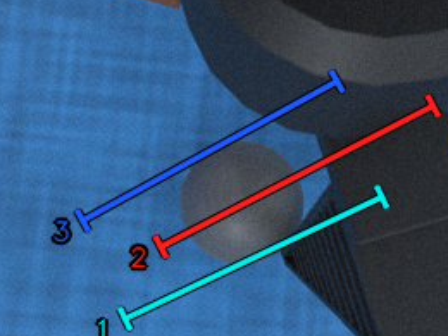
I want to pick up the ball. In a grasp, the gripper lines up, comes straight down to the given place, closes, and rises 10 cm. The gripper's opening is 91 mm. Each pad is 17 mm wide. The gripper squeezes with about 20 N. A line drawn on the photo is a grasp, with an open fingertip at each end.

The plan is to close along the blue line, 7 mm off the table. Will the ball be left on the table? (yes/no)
yes
